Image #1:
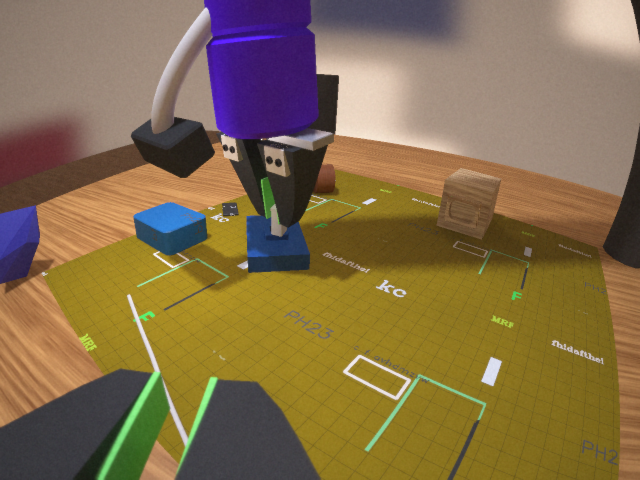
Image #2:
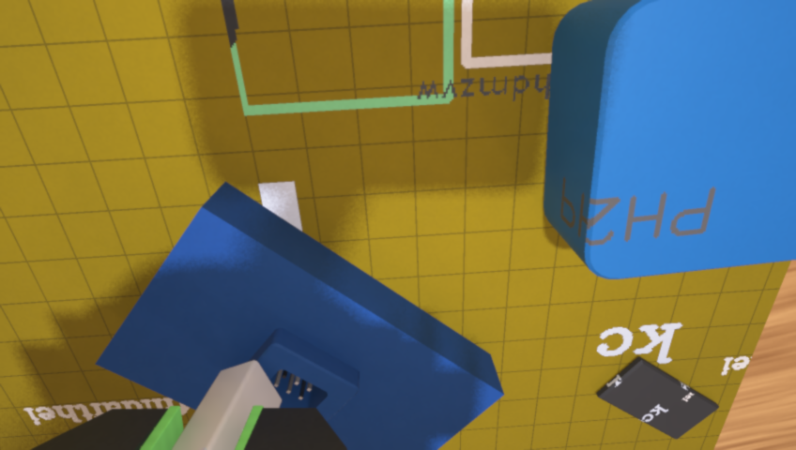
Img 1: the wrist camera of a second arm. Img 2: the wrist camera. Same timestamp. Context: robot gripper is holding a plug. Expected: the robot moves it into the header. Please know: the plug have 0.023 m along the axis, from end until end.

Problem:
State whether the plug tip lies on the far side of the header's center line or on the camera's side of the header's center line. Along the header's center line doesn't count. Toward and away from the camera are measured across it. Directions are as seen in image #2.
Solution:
camera's side

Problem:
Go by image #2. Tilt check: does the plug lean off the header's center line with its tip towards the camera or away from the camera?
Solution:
away

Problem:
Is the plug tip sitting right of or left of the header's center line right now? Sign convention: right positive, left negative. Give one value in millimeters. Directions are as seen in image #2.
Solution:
-8.3

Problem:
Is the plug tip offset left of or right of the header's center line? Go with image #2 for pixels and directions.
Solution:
left

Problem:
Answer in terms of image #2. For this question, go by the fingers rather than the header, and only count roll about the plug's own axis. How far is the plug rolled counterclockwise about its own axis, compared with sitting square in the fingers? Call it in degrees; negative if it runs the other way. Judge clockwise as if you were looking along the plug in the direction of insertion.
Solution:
23

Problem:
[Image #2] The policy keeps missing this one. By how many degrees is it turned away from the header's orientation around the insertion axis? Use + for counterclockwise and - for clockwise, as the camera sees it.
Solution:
-29°

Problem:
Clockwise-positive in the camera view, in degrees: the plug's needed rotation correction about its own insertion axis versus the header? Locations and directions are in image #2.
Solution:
-29°

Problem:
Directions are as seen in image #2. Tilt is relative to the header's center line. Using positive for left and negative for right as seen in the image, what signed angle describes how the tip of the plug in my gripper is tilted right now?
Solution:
-6°
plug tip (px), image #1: [279, 232]
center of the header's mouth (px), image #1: [275, 228]
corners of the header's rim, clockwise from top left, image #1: [269, 225], [280, 225], [282, 231], [270, 232]
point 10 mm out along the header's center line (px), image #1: [275, 217]
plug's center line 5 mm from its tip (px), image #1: [279, 226]
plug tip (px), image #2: [251, 386]
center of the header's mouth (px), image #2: [293, 394]
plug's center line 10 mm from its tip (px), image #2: [230, 426]
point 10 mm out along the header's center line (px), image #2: [283, 438]
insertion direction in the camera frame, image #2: [-0.04, -0.43, 0.90]
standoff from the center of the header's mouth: 0.8 mm
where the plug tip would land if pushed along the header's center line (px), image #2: [252, 382]
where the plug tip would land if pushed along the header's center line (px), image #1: [279, 233]
